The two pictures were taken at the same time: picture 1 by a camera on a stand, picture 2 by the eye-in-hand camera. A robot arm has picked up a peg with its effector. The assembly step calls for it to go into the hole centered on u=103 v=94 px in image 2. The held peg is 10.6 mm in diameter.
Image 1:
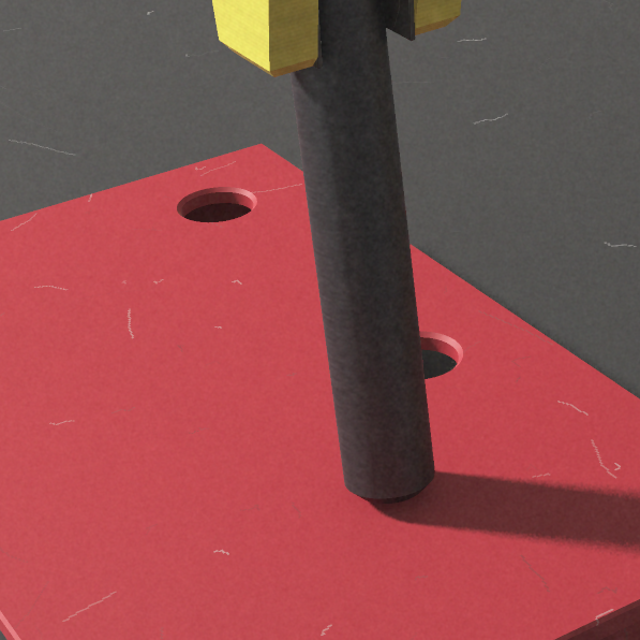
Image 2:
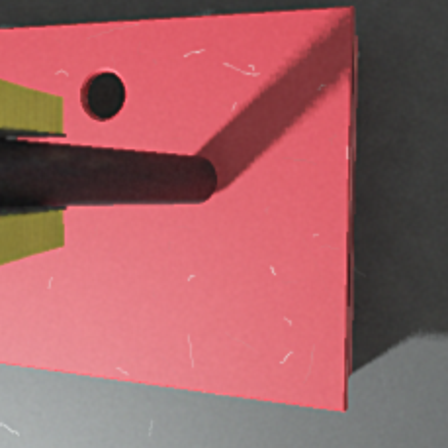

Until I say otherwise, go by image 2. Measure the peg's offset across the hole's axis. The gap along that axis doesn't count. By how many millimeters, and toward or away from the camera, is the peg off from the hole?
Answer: 26.2 mm toward the camera.
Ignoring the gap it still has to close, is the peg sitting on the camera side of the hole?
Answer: Yes
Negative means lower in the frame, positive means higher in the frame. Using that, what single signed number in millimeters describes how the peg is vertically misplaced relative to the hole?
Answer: -16.9 mm
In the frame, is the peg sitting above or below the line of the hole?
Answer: Below
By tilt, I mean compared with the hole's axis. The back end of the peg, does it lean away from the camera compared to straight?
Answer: Yes
